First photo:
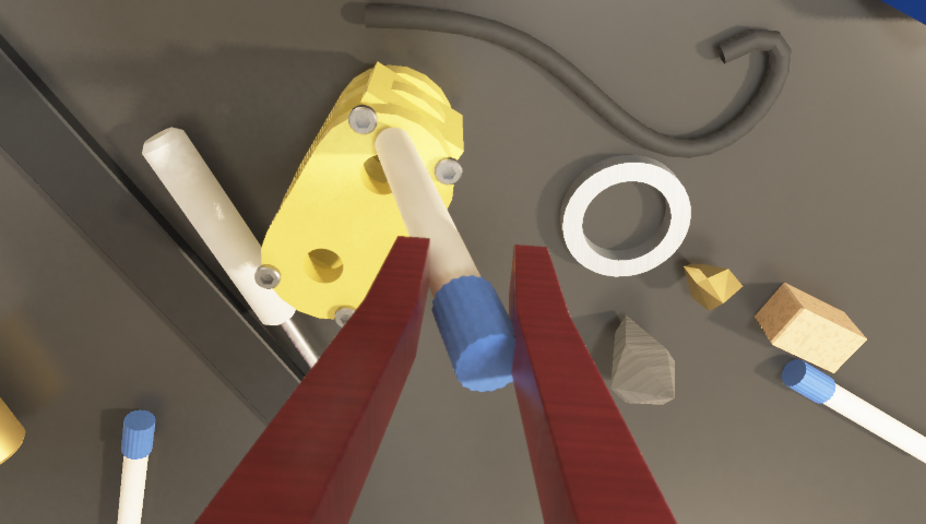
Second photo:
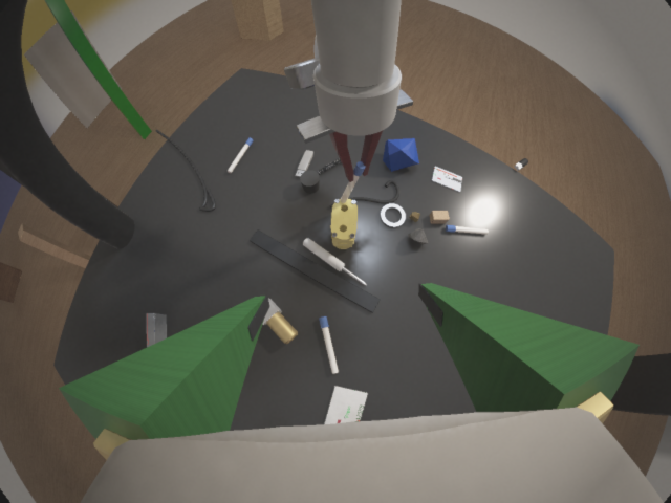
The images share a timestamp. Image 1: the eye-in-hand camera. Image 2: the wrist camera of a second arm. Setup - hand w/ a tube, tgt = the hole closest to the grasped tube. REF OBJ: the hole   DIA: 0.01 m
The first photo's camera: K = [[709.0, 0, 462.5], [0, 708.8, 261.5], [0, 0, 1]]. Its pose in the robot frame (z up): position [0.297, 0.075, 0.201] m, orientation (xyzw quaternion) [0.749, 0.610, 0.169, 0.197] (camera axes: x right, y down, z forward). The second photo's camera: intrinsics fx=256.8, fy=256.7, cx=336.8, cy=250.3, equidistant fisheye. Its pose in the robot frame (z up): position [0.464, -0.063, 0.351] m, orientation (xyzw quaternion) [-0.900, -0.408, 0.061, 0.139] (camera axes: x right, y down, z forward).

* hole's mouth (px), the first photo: (382, 175)
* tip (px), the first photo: (392, 142)
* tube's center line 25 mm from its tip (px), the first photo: (415, 194)
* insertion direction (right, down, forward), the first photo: [-0.01, -0.50, 0.87]
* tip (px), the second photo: (343, 201)
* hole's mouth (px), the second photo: (344, 208)
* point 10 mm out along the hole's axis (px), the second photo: (344, 204)
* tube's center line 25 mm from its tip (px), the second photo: (348, 190)
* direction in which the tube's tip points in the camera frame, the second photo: [-0.24, 0.36, 0.90]
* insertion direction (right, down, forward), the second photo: [0.00, 0.30, 0.95]
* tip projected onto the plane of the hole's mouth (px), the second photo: (342, 202)
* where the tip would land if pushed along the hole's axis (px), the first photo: (393, 138)
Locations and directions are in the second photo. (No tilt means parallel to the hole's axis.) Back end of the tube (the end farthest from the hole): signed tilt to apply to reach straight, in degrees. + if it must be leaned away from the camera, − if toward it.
-5°
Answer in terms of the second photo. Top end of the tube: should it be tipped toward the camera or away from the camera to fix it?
toward
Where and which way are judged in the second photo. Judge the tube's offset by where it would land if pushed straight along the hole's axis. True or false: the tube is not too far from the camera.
False
